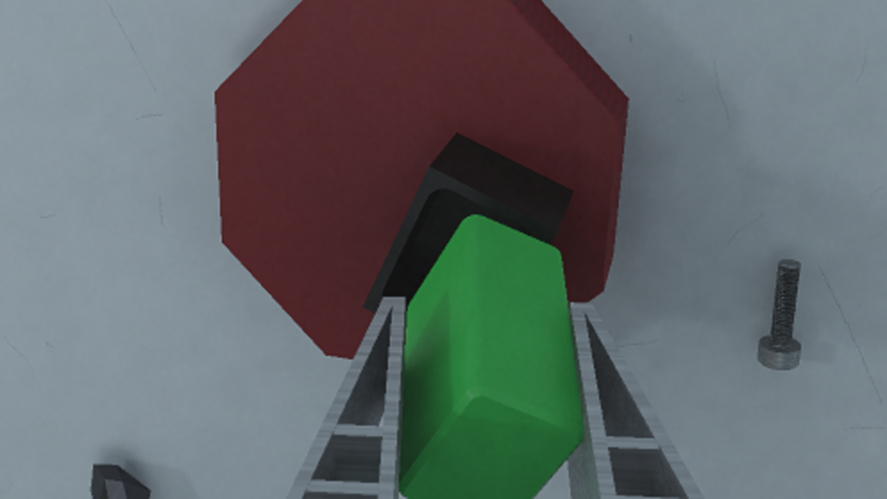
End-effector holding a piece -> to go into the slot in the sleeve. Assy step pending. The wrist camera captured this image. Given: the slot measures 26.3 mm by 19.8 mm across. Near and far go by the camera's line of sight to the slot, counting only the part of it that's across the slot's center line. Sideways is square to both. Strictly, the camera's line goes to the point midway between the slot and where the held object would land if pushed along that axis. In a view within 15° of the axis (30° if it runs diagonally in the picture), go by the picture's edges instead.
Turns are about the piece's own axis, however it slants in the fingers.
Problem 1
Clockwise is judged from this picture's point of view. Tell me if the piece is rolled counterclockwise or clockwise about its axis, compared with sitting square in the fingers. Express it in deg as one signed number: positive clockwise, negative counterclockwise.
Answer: +26
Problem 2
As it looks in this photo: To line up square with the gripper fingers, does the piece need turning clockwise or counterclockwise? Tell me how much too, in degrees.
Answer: Counterclockwise, 26°
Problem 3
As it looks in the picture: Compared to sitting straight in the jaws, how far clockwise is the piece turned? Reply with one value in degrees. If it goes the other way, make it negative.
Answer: +26
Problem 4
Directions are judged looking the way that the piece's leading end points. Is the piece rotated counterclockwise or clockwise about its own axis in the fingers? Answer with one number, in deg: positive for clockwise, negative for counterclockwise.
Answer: +26
